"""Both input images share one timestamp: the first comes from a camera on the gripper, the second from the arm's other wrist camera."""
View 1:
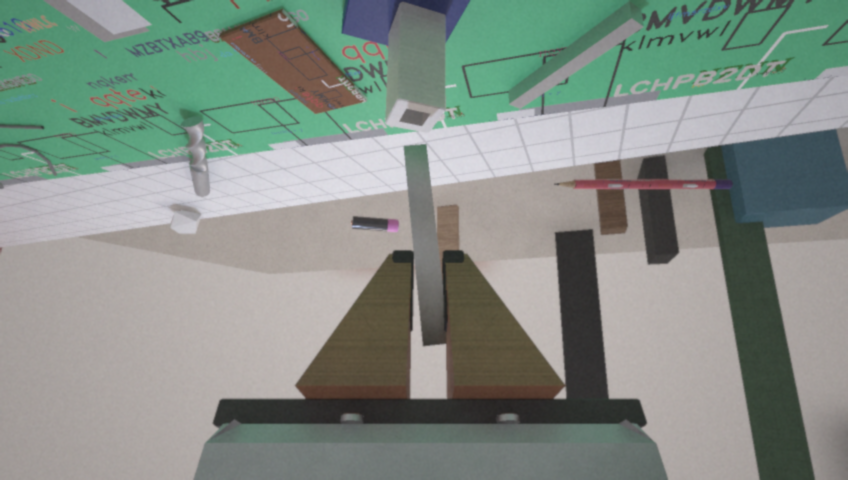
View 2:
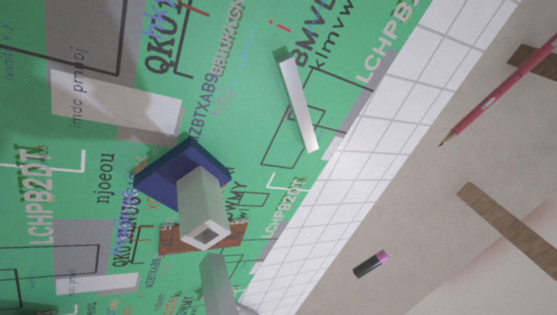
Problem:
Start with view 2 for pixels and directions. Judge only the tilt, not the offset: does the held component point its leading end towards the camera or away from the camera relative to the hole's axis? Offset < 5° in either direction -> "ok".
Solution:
Away
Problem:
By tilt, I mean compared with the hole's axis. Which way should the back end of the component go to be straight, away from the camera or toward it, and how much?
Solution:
Away from the camera, 6.5 degrees.
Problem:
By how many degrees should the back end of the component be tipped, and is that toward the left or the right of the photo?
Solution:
2.0°, toward the left.
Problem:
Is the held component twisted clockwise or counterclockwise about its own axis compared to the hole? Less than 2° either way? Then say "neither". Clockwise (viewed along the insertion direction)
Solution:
Counterclockwise
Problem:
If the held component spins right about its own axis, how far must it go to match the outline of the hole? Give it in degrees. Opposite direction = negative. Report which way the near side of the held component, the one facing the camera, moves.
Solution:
20.1
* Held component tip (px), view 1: [415, 150]
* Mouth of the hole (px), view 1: [414, 117]
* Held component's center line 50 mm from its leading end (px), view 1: [430, 293]
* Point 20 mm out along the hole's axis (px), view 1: [413, 170]
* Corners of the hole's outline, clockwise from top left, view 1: [406, 108], [430, 113], [422, 126], [398, 121]
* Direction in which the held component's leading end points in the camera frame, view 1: [-0.10, -0.96, 0.27]
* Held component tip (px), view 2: [211, 259]
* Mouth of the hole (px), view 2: [206, 236]
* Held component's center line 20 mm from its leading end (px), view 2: [219, 302]
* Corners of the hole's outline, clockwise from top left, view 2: [192, 238], [207, 228], [219, 234], [205, 244]
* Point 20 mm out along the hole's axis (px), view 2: [212, 276]
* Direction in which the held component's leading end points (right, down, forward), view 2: [-0.37, -0.52, 0.77]
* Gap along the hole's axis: 12.5 mm
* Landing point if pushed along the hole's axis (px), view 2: [207, 236]
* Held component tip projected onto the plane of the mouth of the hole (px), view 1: [415, 118]
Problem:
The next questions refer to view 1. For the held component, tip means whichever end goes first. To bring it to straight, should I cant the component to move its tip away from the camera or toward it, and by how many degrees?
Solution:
Tip toward the camera, 2.4°
